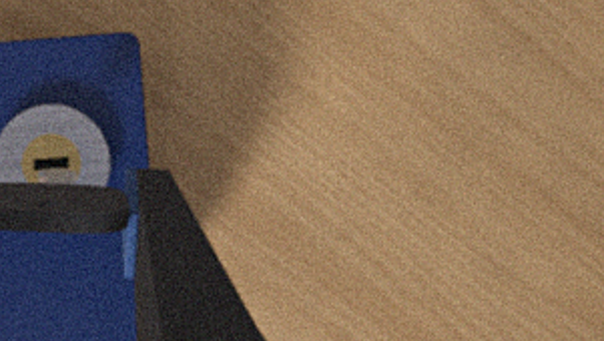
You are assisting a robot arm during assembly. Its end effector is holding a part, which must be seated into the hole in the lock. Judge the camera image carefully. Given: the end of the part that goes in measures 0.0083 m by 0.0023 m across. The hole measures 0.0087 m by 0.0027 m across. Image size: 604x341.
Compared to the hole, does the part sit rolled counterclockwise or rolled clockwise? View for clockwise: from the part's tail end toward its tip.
clockwise
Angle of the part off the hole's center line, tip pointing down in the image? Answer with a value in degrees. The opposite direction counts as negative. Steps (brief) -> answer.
Tip at (57, 174)
50 mm back along its center line: (45, 221)
If it were straight, that would be at (45, 221)
The difference has a component of 0.3 px up in the image
At about 6.39 px/mm, that's 0.3 / 6.39 = 0.0 mm
Its tail end leans asin(0.0 / 50) = 0° that way
Answer: 0
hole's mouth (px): (51, 163)
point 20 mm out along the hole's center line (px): (46, 176)
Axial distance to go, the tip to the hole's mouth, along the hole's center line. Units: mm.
Unclear when looking along the axis: probably 0 to 15 mm. A side view would help.
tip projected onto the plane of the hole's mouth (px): (58, 168)
